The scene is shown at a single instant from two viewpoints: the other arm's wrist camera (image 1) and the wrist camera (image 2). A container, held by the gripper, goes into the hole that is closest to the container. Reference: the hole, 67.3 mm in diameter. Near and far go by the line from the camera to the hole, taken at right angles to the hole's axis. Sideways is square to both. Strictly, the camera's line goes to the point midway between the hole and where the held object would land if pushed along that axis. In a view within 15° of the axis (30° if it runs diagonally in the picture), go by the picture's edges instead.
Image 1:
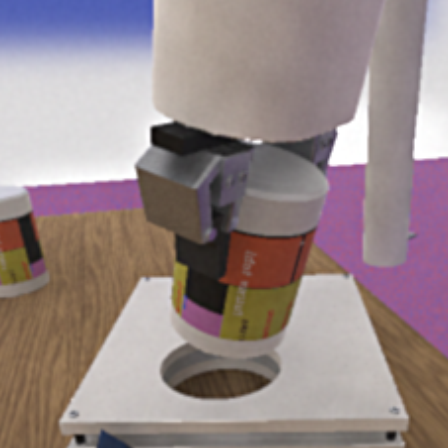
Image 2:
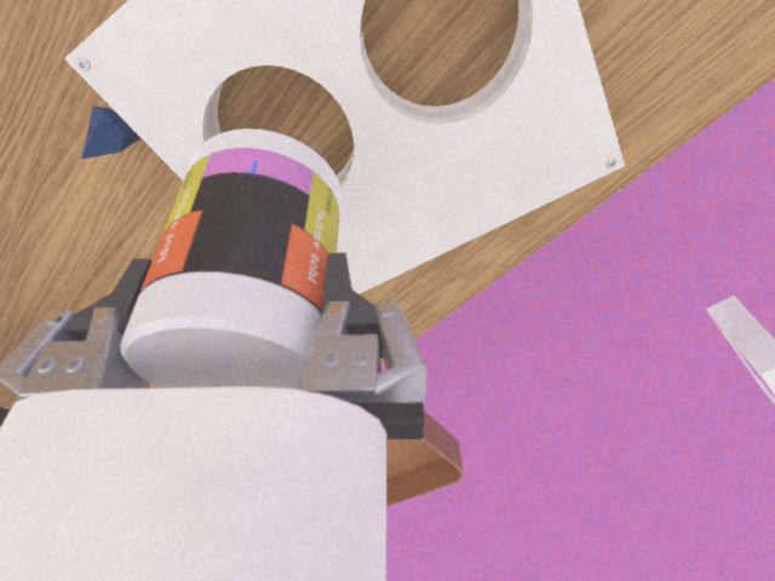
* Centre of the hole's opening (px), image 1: [221, 364]
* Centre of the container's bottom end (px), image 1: [228, 322]
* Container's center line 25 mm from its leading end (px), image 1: [236, 281]
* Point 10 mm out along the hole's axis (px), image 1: [220, 348]
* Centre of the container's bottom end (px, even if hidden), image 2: [268, 189]
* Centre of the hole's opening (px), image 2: [279, 146]
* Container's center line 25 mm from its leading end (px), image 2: [258, 234]
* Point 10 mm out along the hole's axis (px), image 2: [275, 155]
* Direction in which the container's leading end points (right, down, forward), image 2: [0.01, -0.82, 0.57]
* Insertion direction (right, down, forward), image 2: [-0.01, -0.64, 0.77]
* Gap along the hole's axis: 28.0 mm
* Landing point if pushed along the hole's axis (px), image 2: [280, 160]
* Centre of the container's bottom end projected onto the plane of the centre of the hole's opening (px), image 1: [230, 368]
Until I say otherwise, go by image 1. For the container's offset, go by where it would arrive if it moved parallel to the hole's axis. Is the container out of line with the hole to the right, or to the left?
right
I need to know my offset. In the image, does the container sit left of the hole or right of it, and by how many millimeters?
Right of it, 5.1 mm
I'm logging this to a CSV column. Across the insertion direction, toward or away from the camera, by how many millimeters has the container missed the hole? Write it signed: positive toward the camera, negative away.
4.9
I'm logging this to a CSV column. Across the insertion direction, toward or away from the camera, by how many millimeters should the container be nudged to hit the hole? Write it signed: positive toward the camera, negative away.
-4.9
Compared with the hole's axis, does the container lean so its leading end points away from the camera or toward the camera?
Away
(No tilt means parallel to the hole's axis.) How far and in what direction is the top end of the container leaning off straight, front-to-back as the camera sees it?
10° toward the camera
